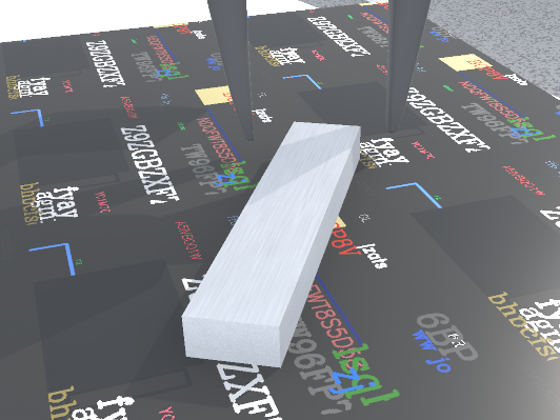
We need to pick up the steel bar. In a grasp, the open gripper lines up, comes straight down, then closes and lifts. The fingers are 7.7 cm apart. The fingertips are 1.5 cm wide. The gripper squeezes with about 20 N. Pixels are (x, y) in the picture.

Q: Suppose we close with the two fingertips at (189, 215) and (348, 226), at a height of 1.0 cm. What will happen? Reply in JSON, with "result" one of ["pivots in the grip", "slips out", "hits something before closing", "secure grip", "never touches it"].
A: {"result": "secure grip"}
